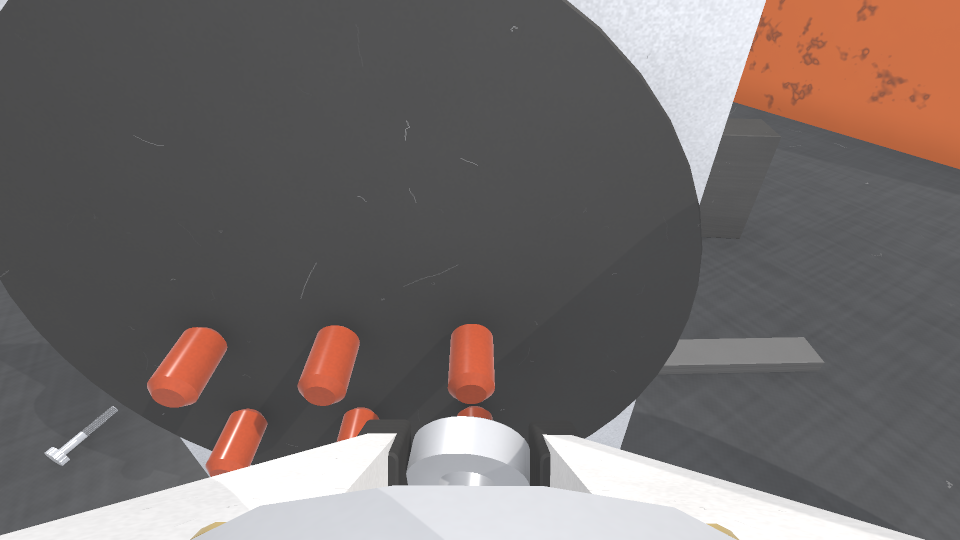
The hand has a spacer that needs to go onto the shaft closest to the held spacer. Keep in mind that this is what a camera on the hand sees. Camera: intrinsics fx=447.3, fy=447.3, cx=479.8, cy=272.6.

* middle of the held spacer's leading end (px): (471, 449)
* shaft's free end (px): (471, 394)
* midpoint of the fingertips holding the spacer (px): (469, 454)
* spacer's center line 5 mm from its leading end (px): (469, 470)
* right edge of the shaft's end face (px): (486, 394)
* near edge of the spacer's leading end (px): (471, 415)
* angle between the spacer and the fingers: 38.4°
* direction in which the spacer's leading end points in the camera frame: [0.09, -0.63, 0.77]
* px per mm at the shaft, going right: 4.2

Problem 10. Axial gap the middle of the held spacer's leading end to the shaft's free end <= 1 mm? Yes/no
no
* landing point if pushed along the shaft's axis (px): (471, 407)

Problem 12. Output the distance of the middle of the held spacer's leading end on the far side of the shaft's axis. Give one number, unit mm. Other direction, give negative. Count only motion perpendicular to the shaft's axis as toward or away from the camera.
5.0

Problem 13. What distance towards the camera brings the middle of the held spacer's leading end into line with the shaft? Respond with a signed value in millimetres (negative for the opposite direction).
5.0

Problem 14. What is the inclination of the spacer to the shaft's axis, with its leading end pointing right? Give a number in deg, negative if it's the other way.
5.2

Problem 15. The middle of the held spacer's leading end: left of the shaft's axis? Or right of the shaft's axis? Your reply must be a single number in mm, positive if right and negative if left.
0.2
